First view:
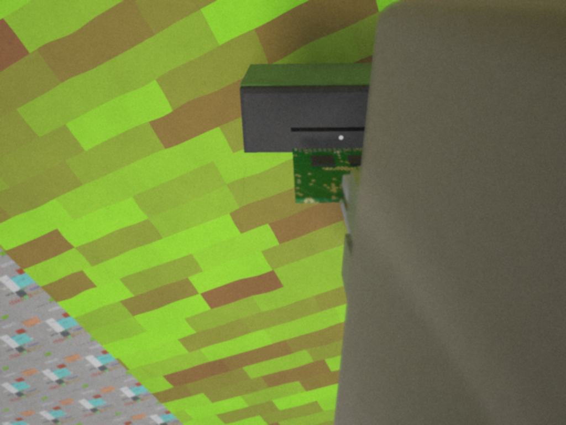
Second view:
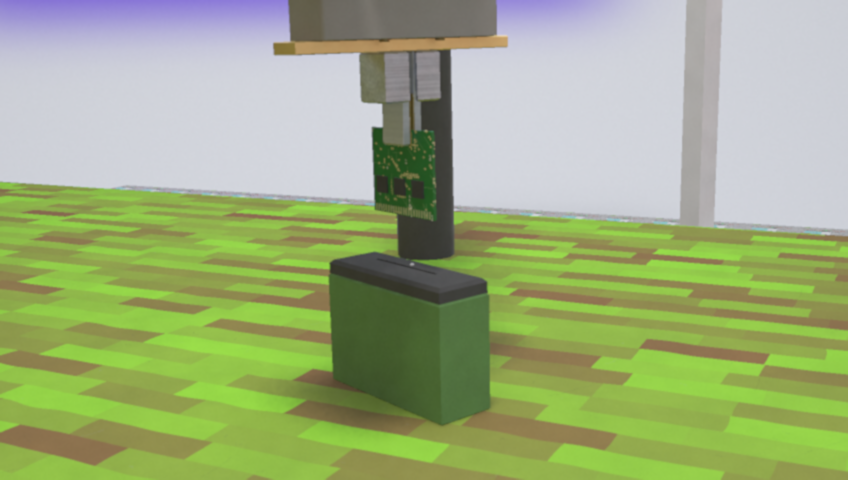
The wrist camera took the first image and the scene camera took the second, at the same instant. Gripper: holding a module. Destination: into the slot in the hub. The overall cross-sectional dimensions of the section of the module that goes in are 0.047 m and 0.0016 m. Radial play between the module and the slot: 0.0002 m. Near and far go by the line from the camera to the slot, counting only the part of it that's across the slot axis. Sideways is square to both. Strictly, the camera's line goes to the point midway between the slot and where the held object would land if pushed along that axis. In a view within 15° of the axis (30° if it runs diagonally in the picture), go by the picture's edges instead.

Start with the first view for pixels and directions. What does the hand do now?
It's lined up and straight, so slide it straight in.
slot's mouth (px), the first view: [341, 129]
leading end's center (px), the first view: [349, 149]
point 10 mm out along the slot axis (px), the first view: [344, 136]
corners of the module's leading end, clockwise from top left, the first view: [293, 148], [406, 147], [406, 150], [293, 152]
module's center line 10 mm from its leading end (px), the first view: [353, 159]
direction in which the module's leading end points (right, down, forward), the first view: [0.00, -0.51, 0.86]
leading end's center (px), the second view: [404, 215]
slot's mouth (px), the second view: [405, 266]
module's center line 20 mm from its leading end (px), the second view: [403, 175]
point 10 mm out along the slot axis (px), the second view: [405, 246]
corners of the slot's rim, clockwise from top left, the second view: [376, 259], [378, 258], [437, 273], [434, 274]
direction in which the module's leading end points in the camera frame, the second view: [0.03, 0.98, 0.20]
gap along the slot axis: 26.0 mm
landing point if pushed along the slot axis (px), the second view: [405, 266]
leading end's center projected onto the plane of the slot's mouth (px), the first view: [341, 129]
